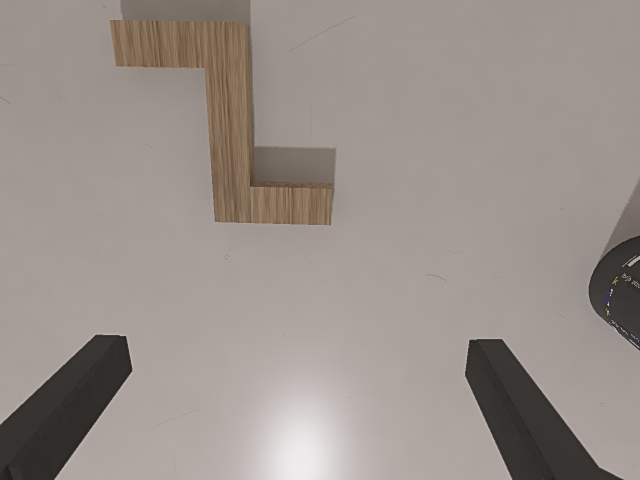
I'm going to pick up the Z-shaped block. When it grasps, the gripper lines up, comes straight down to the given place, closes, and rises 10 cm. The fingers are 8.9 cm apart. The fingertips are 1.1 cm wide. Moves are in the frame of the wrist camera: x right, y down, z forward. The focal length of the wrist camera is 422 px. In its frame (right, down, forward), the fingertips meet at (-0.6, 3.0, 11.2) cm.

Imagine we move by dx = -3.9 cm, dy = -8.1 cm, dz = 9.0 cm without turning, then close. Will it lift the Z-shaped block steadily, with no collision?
Yes.
